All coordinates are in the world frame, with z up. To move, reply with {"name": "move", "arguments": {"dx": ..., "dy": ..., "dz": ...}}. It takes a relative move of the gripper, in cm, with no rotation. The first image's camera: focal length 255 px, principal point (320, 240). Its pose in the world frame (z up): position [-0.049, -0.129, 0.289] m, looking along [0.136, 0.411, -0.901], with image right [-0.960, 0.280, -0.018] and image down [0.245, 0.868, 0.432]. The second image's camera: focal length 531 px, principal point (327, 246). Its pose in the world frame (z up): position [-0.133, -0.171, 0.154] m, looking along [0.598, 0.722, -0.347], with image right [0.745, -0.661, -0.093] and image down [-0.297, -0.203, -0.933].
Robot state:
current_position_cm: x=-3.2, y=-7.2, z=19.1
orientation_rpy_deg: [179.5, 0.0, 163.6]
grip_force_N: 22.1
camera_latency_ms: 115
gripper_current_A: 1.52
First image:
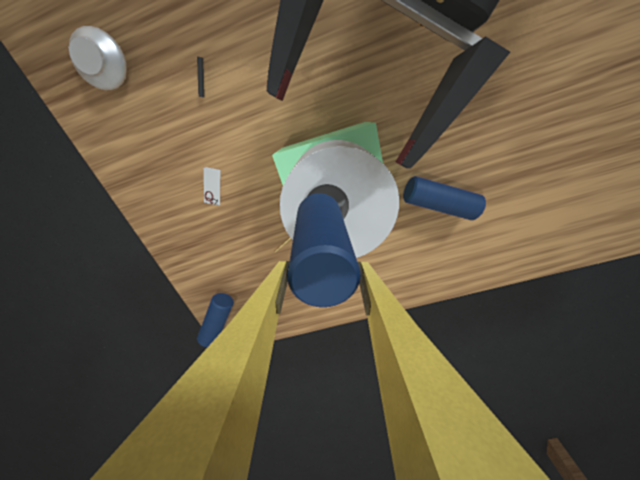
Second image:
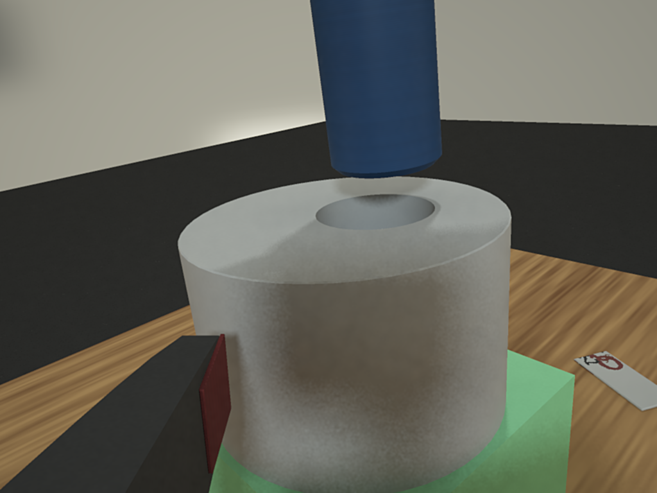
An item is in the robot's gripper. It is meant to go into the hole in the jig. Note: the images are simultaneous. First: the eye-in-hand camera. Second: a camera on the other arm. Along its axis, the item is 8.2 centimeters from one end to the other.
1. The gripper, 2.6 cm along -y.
{"name": "move", "arguments": {"dx": 0.0, "dy": -2.6, "dz": 0.0}}
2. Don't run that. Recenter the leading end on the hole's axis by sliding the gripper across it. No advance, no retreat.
{"name": "move", "arguments": {"dx": -0.6, "dy": 0.0, "dz": 0.0}}
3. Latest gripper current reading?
1.52 A
